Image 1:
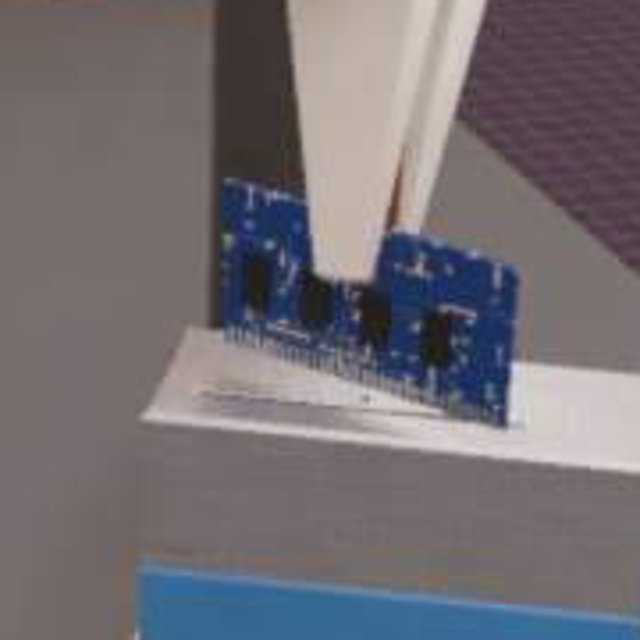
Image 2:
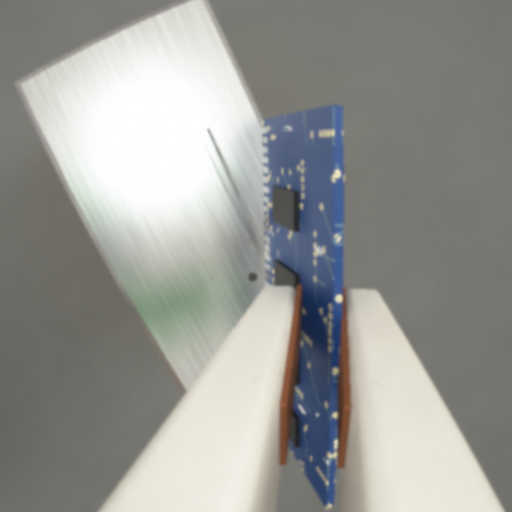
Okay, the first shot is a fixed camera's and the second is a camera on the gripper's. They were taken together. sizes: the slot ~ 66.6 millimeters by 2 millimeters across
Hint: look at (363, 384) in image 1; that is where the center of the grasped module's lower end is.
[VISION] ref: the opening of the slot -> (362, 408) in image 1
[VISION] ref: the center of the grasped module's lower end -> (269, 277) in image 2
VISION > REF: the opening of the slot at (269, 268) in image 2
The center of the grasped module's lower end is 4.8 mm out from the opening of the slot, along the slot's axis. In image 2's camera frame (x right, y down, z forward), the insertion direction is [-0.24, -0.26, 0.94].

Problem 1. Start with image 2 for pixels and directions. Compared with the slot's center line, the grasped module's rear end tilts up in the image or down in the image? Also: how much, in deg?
Up, 1 degree
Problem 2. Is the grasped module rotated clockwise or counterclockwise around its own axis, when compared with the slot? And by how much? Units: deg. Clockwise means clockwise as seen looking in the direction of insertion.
Clockwise, 23 degrees
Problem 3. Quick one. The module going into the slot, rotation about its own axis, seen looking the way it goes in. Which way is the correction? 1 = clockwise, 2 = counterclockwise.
2
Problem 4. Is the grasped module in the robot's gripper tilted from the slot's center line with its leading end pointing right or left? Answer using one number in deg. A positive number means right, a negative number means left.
-3
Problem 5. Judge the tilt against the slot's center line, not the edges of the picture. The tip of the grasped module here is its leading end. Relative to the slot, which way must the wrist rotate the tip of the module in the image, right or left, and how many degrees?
Right, 3 degrees
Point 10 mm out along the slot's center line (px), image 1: (364, 364)
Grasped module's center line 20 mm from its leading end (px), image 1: (366, 296)
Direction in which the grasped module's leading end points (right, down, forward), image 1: [-0.10, 0.84, 0.54]
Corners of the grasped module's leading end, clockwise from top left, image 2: (261, 125), (269, 125), (275, 407), (269, 408)
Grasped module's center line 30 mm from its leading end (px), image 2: (322, 324)
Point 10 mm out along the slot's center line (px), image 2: (280, 280)
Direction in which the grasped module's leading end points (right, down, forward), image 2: [-0.28, -0.24, 0.93]
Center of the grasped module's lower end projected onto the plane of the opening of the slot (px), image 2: (264, 271)
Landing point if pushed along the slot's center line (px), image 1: (362, 405)
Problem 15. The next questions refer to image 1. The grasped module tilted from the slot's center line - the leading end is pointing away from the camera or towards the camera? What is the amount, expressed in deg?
Away, 3 degrees
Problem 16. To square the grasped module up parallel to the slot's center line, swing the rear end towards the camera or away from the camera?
Away
